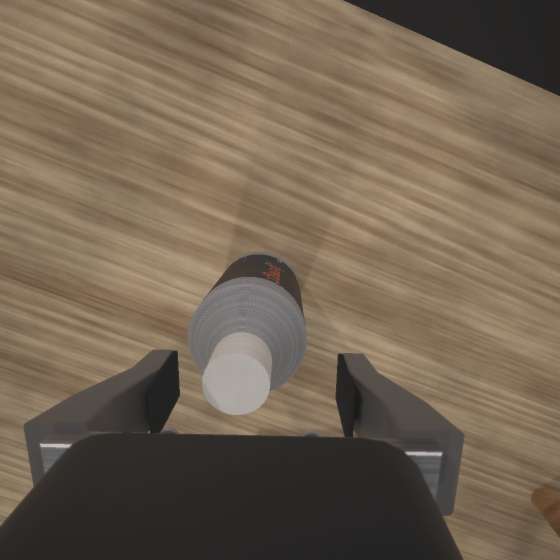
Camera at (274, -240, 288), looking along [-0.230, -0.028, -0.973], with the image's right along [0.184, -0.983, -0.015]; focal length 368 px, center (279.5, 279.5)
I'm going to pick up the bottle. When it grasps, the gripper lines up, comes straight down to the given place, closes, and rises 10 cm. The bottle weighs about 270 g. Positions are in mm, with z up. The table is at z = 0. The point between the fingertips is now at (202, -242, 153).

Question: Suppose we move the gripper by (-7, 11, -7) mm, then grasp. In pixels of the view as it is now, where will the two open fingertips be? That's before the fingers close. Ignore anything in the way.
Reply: (156, 376) and (305, 379)

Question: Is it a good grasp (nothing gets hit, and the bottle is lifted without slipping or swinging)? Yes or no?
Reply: Yes
